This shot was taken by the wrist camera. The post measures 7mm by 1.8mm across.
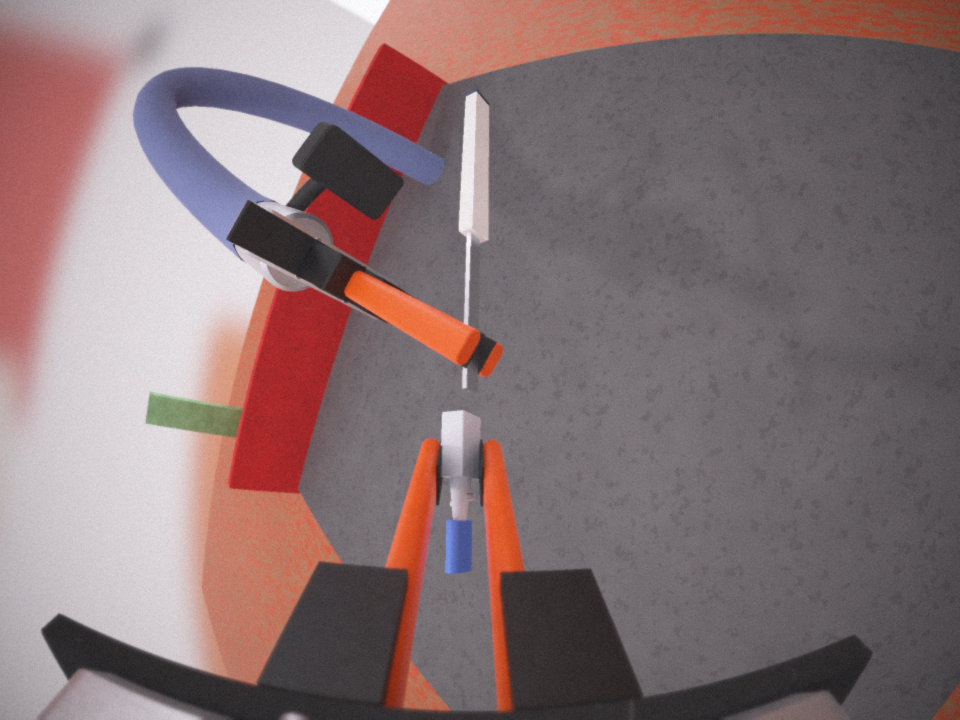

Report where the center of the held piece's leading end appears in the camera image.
[462, 415]
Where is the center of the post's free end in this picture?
[470, 390]
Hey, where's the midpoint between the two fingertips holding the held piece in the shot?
[461, 456]
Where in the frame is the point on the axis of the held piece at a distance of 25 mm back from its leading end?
[460, 486]
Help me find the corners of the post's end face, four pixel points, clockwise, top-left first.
[462, 388], [466, 387], [477, 392], [473, 393]
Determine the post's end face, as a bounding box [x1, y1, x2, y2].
[462, 387, 477, 393]
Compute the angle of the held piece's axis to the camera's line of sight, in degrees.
77.2°
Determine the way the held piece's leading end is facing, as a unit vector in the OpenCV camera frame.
[0.01, -0.94, 0.34]
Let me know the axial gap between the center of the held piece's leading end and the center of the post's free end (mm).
8.4 mm
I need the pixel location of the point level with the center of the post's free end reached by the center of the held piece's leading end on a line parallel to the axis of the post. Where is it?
[462, 391]
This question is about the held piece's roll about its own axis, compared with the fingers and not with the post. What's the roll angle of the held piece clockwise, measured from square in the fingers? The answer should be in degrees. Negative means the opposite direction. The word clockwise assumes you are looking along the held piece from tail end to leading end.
-27.8
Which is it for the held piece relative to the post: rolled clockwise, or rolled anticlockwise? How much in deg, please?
clockwise, 7.1°
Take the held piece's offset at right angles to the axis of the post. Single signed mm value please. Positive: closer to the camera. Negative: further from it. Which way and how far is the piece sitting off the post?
-2.0
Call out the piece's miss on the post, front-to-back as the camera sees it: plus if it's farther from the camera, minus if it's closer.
+2.0 mm
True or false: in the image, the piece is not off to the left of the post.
False
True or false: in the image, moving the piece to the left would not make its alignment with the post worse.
False
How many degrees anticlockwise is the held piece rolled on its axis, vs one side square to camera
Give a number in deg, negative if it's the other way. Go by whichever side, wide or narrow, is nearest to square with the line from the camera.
28.6
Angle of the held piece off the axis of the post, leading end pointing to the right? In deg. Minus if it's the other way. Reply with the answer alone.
0.0
